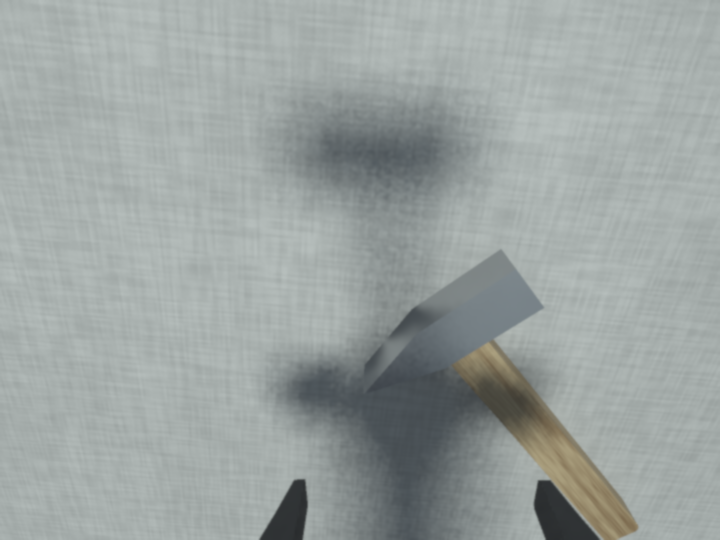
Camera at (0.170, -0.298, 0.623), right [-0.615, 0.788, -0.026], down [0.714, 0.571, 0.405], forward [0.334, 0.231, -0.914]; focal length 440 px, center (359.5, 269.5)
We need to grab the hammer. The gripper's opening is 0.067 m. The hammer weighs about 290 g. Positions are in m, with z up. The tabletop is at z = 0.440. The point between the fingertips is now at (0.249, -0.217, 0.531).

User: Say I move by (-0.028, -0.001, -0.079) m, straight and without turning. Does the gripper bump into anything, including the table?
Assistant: Yes.

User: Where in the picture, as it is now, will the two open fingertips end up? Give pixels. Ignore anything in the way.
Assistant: (365, 299) and (520, 297)

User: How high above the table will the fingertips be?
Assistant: 0.012 m
